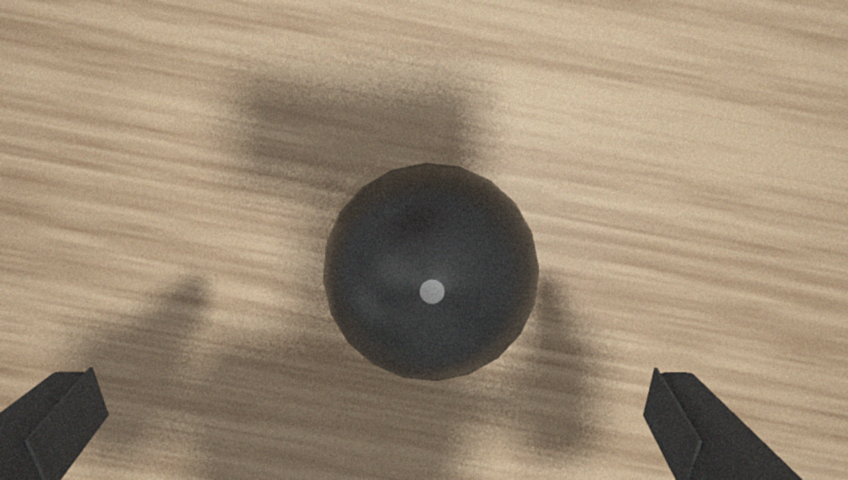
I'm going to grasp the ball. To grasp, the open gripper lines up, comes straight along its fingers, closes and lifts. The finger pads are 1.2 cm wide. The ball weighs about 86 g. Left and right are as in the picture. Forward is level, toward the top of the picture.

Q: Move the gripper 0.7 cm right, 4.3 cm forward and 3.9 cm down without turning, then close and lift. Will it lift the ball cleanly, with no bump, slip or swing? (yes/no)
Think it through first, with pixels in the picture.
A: Open fingertips: (209, 178) and (620, 178)
Their height above the table: 5.3 cm
Way in: clear.
The fingers overlap it by 0.8 cm from their tips.
They only catch its edge, so the first finger pushes it aside.
Answer: no

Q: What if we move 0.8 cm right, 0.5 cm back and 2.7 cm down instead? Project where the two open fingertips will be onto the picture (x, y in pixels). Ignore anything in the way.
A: (199, 368) and (631, 368)

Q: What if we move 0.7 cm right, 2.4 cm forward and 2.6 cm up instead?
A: (29, 302) and (779, 303)

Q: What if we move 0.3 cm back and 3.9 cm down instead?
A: (190, 347) and (586, 347)
